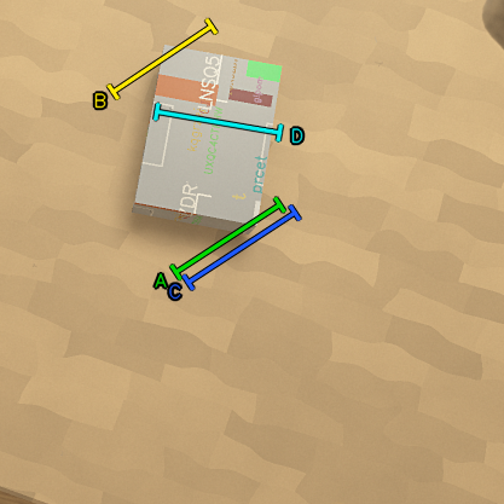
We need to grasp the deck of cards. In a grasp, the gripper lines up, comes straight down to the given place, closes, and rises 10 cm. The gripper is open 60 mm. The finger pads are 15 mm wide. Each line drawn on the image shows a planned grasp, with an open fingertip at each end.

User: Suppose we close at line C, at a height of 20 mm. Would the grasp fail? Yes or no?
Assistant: Yes
